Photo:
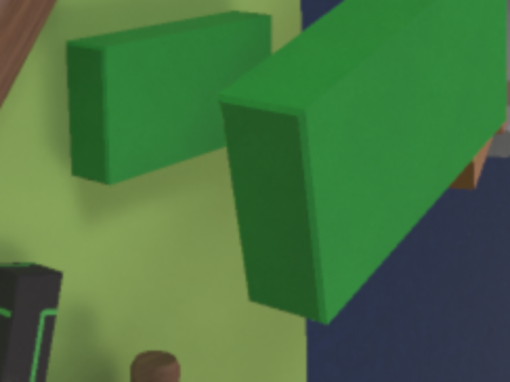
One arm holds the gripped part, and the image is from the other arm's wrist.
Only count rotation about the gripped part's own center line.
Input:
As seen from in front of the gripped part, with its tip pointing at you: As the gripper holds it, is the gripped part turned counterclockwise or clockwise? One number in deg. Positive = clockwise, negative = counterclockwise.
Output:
0

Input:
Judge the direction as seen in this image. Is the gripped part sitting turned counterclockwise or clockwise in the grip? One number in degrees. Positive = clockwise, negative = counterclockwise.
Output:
0
